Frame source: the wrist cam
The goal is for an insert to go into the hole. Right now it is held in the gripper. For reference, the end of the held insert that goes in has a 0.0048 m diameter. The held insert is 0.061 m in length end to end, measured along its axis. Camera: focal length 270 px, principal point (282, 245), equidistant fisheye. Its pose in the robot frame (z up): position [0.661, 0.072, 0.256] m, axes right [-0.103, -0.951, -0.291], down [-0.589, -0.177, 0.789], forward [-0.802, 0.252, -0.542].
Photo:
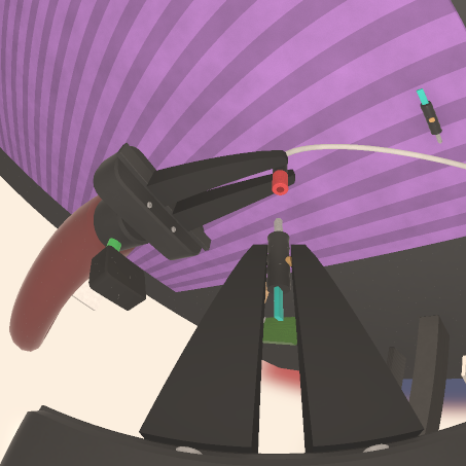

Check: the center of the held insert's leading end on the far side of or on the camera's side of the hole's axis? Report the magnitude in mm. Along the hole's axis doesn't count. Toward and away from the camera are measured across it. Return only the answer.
Camera's side, 2.6 mm

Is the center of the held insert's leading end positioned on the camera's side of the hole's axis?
Yes

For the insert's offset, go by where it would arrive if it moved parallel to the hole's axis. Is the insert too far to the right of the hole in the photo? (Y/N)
N

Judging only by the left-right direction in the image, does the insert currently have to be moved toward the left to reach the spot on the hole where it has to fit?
No

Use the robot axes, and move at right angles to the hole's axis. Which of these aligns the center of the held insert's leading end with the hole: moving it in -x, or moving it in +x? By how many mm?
-x, 2.7 mm

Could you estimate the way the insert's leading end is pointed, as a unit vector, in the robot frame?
[0.00, 0.30, -0.95]

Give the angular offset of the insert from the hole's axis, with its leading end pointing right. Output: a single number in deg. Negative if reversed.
0

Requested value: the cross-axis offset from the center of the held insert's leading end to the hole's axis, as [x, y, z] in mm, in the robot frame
[-2.7, -0.9, -0.3]

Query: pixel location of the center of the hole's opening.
(280, 189)

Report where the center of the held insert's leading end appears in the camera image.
(278, 219)

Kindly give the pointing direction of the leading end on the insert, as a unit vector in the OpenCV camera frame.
[-0.01, -0.81, 0.59]

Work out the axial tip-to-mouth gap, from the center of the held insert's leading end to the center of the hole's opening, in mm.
29.5 mm

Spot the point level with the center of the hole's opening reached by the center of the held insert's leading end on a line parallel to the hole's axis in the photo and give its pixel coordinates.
(278, 186)

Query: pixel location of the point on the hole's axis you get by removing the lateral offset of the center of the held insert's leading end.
(280, 222)

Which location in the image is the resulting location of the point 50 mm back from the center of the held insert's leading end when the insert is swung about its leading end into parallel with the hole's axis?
(278, 297)
